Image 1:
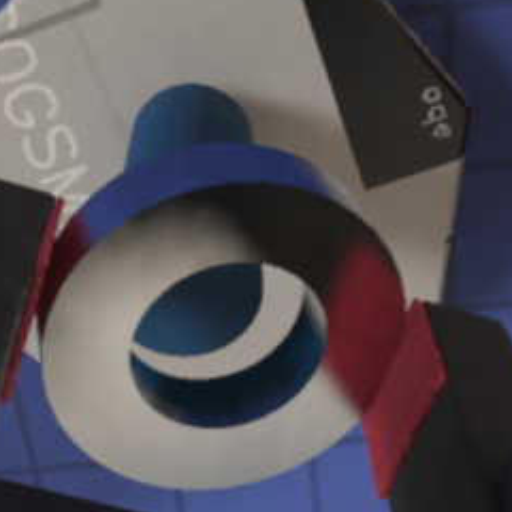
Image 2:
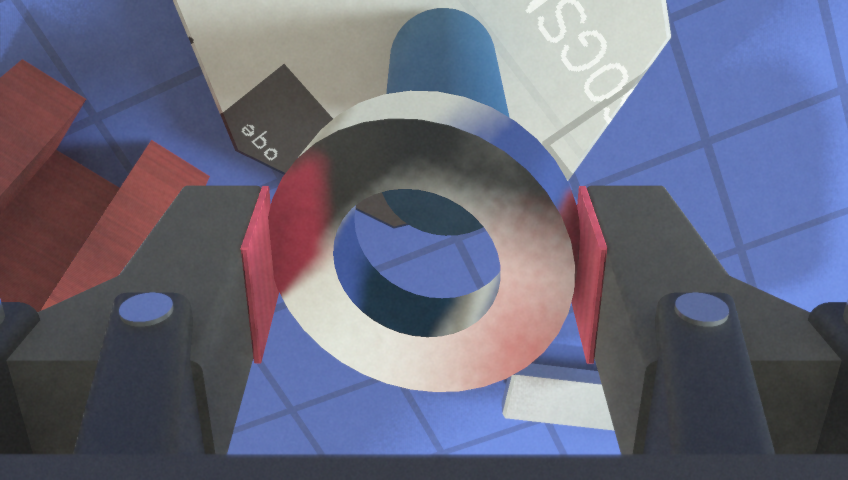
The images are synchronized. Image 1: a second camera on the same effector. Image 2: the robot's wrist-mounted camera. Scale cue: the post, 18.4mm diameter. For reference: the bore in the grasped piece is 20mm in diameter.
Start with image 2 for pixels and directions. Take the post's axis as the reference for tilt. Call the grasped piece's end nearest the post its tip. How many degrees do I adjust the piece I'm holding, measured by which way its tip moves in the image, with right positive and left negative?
-13°
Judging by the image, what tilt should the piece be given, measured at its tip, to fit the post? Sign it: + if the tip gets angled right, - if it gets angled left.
-13°
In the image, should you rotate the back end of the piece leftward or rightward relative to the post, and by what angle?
Rightward, 13°
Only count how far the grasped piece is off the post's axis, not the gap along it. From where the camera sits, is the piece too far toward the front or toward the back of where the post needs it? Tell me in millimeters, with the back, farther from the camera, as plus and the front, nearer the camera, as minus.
+3.6 mm
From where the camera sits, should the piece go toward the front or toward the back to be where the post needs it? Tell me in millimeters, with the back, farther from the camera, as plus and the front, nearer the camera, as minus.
-3.6 mm
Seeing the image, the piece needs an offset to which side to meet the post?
The right
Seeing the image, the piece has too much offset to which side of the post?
The left
